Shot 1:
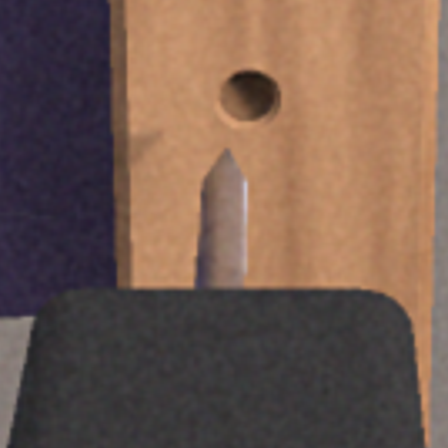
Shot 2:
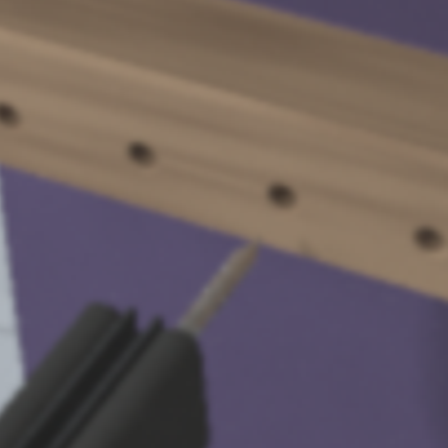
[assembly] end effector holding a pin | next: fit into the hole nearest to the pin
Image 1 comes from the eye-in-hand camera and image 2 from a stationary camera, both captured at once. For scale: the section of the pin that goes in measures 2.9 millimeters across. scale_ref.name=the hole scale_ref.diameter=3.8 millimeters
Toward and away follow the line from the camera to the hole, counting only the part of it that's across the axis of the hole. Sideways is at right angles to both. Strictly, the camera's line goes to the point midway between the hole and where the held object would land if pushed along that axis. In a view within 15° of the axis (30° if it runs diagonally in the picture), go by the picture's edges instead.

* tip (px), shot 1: [226, 151]
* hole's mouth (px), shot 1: [247, 99]
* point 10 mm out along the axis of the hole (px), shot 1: [251, 181]
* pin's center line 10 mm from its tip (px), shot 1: [221, 237]
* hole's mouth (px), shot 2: [282, 199]
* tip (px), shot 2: [260, 238]
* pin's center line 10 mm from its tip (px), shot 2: [220, 289]
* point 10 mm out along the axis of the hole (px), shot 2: [245, 247]
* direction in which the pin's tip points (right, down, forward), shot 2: [0.50, -0.66, 0.56]
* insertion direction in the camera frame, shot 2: [0.48, -0.64, 0.60]
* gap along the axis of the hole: 0.0063 m
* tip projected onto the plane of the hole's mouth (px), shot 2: [283, 208]
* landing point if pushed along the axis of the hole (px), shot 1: [225, 100]
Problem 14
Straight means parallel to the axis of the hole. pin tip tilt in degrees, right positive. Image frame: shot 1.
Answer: 2
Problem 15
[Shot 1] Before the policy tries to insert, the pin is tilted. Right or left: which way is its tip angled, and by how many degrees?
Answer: Right, 2 degrees
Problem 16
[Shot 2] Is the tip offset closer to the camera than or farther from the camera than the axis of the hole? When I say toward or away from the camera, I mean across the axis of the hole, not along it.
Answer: farther
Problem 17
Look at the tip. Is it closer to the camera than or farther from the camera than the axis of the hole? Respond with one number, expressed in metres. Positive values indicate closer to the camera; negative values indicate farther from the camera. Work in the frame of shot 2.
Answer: -0.0013
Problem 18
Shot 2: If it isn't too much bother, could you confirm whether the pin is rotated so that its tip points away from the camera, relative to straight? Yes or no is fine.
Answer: No
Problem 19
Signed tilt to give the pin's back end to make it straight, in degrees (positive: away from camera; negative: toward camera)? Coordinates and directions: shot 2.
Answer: -3°
